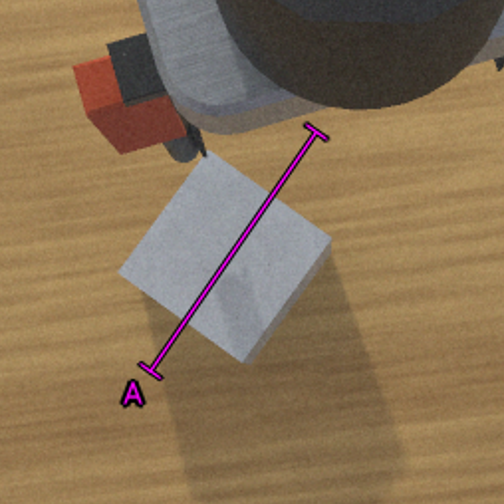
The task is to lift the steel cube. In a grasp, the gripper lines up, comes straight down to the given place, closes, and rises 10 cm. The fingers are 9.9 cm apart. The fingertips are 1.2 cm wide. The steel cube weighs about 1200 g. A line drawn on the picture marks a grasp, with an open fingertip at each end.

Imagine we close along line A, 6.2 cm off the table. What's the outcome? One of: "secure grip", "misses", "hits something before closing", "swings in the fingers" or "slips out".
misses
